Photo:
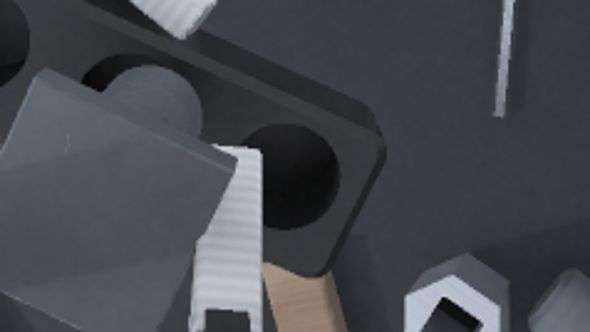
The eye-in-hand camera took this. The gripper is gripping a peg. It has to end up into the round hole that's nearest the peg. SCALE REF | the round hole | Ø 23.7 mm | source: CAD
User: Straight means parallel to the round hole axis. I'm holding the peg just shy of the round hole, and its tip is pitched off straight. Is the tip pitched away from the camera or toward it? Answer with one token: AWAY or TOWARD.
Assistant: AWAY

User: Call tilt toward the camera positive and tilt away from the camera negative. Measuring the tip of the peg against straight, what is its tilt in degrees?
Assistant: -2°

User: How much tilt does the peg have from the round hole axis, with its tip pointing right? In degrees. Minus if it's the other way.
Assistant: 4

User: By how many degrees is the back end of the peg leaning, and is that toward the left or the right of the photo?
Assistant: 4°, toward the left.

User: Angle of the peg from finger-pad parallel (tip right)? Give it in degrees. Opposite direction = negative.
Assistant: 5
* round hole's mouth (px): (130, 107)
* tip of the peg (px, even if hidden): (151, 114)
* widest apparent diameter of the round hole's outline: 112 px
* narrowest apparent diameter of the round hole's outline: 107 px
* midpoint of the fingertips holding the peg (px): (95, 170)
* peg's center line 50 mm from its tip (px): (110, 185)
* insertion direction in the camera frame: [0.03, -0.16, 0.99]
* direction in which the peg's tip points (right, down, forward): [0.09, -0.12, 0.99]
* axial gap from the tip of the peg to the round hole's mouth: 0.0051 m
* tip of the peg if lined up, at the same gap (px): (127, 114)
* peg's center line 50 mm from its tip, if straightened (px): (128, 199)
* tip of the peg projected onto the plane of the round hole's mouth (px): (153, 108)
